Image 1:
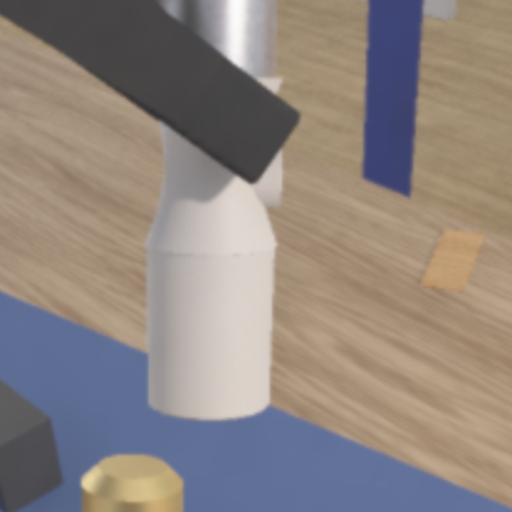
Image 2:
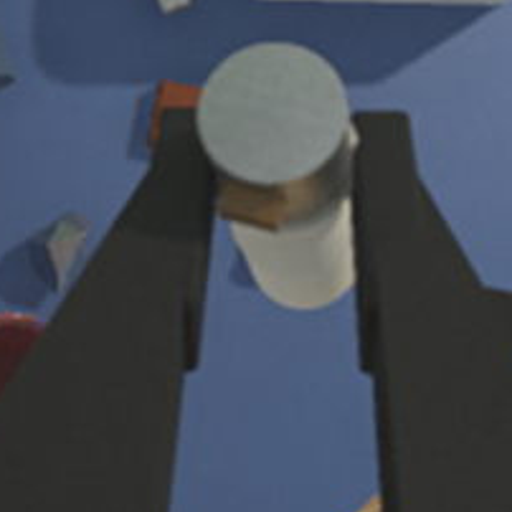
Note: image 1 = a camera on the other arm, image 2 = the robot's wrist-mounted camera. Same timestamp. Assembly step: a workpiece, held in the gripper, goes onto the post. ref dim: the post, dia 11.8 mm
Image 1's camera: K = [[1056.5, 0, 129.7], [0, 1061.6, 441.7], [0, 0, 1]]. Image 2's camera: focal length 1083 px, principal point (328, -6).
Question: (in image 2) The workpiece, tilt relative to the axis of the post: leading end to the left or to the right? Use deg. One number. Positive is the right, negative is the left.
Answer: 1
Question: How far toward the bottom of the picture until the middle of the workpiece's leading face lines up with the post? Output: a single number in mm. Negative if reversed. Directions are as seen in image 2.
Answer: 13.9
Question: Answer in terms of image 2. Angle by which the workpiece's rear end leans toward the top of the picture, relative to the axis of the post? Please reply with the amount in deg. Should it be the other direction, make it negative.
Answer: -1
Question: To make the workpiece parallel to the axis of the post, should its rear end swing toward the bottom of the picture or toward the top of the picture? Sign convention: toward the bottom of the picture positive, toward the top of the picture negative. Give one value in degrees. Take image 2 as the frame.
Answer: -1
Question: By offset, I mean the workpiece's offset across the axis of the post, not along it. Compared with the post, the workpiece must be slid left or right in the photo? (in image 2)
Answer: Right
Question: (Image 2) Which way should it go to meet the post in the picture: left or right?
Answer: Right
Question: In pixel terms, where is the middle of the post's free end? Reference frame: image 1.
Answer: (132, 466)
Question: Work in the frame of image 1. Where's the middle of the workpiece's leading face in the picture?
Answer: (208, 402)
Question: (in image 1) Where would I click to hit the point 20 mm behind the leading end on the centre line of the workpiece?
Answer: (210, 254)
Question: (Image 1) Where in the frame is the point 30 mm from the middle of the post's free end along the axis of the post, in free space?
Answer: (137, 199)
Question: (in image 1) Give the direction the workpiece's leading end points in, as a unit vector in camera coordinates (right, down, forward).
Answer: [0.01, 0.95, 0.31]
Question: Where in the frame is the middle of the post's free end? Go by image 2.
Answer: (458, 350)
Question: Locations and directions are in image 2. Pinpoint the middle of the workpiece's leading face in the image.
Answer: (305, 252)
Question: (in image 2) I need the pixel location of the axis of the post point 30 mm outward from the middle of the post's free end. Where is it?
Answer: (482, 299)
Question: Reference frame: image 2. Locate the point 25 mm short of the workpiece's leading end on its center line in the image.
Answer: (293, 201)
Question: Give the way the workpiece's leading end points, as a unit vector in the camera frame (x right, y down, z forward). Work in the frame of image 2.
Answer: [0.04, 0.47, 0.88]
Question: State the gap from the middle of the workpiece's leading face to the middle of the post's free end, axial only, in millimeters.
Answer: 0.4
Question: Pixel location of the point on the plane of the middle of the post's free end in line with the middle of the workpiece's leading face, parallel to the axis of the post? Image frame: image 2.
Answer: (305, 253)
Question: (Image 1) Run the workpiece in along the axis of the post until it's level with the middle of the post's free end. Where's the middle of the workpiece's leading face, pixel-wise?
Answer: (207, 405)
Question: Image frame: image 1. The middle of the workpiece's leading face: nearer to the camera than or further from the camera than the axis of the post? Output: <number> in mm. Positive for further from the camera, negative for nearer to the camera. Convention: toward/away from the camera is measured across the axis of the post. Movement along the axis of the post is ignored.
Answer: 24.0
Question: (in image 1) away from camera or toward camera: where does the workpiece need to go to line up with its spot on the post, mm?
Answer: toward camera, 24.0 mm
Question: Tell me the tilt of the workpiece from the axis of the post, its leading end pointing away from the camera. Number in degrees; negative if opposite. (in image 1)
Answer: -1
